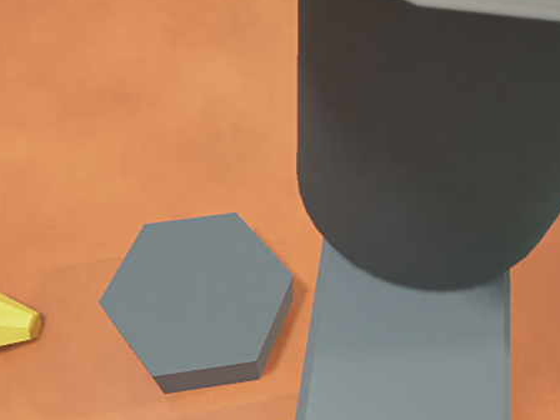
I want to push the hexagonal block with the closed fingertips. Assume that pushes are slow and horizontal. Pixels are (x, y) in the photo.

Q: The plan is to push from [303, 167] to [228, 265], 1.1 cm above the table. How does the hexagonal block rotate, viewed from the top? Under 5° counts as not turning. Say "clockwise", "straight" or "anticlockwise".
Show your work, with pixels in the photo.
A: In the photo, it goes mostly down.
The center of mass is at [200, 301].
The push's line passes through the center of mass.
Pushing down, through the center of mass, slides it with almost no turn.
Answer: straight
